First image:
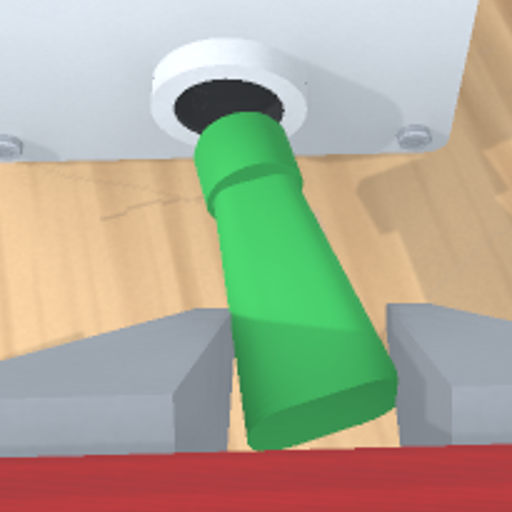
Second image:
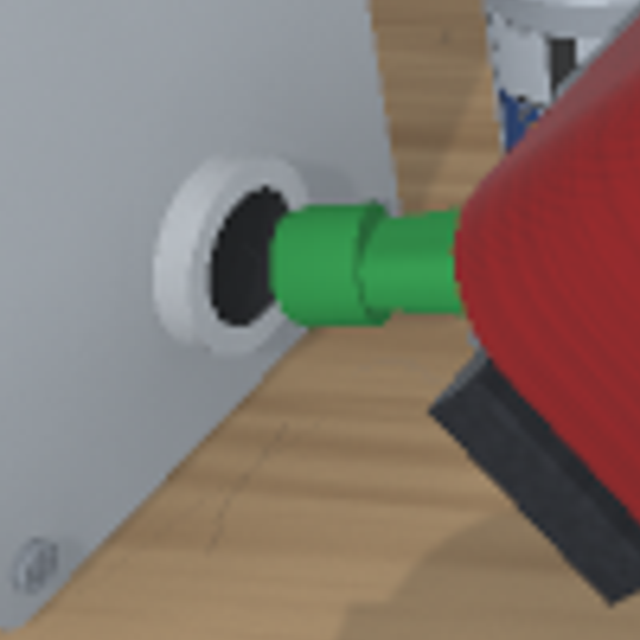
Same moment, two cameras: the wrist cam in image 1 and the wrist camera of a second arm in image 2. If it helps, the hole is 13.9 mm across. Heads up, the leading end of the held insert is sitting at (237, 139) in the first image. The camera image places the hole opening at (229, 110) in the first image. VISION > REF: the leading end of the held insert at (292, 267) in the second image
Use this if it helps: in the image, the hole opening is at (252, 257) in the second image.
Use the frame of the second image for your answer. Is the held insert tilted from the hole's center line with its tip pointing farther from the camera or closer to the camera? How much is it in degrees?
Closer, 7.6 degrees

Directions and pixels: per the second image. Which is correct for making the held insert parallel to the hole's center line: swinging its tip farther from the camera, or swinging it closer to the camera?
Farther

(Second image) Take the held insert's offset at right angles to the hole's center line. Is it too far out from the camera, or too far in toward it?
Too far out from the camera, 1.6 mm.

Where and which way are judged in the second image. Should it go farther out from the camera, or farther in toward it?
Farther in toward the camera, 1.6 mm.

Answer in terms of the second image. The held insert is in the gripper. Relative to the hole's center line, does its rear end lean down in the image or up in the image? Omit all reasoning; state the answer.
Up
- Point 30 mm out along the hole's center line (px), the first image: (220, 328)
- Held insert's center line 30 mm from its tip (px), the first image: (303, 341)
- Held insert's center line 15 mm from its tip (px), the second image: (431, 261)
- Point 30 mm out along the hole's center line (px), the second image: (506, 321)
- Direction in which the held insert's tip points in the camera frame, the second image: [-0.98, 0.05, 0.19]
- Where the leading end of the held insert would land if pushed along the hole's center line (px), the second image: (260, 259)
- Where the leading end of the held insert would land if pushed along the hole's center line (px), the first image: (238, 115)

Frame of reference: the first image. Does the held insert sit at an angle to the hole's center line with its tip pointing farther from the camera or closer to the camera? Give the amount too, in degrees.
Farther, 8.2 degrees

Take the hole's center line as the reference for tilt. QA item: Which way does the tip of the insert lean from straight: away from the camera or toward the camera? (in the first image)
The tip leans 8.2° away from the camera.

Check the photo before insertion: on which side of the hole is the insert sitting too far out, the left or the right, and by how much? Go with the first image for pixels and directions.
The right, 1.3 mm

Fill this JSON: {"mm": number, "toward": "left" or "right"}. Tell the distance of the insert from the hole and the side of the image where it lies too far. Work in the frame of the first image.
{"mm": 1.3, "toward": "right"}
